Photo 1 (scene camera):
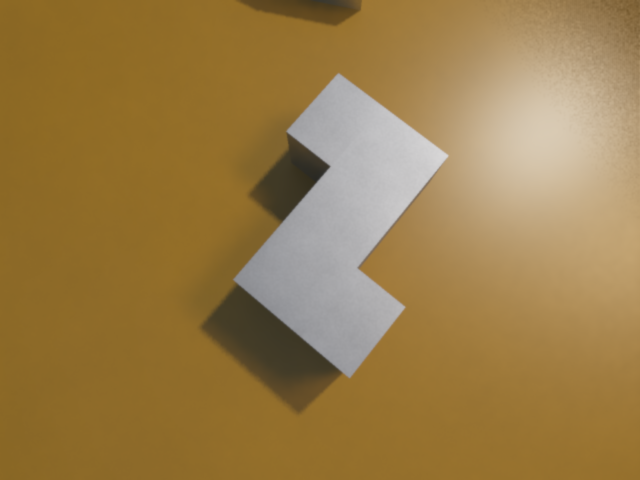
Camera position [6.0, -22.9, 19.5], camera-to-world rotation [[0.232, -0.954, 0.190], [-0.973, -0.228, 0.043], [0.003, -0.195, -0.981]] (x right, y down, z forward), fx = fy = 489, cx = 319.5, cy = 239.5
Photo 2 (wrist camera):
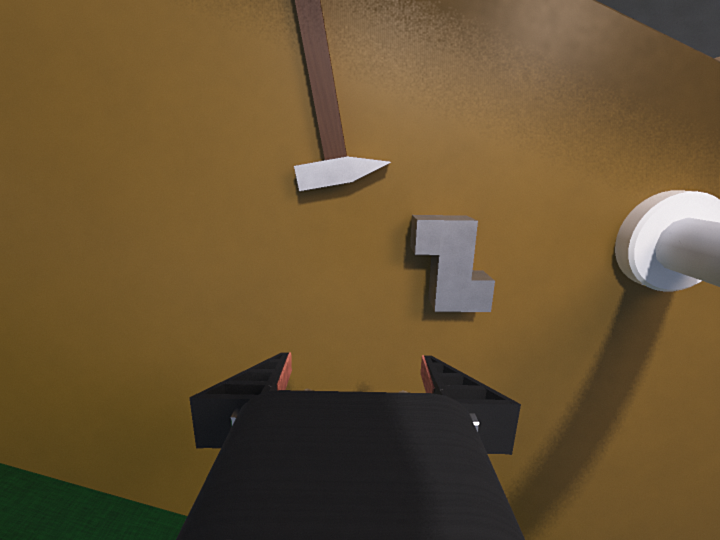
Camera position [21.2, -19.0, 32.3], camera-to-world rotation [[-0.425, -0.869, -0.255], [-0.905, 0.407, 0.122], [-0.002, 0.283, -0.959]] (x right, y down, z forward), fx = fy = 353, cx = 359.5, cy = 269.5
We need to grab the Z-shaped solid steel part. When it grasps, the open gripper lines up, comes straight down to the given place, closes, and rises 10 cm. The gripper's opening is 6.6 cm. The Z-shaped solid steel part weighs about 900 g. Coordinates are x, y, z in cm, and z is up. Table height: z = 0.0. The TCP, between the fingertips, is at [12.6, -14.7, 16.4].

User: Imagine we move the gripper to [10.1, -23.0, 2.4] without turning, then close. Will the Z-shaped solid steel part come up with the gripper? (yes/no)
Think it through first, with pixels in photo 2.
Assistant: Open fingertips: [417, 263] and [491, 265]
Their height above the table: 2.4 cm
Way in: clear.
The fingers overlap it by 0.8 cm from their tips.
Width at the pads: 2.9 cm
Once gripped, the pads press on it head-on.
Weight: about 900 g
Center of mass: [451, 262], 0.1 cm horizontally from the middle of where it's gripped
The pads can hold that.
Answer: yes

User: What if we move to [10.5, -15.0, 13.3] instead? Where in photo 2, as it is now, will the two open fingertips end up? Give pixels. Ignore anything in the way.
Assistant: [320, 360] and [429, 362]

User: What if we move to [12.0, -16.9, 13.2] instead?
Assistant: [339, 325] and [450, 328]

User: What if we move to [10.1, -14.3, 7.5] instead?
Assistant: [323, 328] and [409, 330]

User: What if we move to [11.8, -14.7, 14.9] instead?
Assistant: [303, 358] and [421, 361]

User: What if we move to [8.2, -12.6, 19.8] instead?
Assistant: [282, 495] and [426, 498]

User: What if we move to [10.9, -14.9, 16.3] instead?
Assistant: [309, 384] and [435, 387]

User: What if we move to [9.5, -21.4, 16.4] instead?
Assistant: [435, 360] and [565, 363]

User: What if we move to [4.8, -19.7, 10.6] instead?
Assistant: [422, 379] and [515, 381]
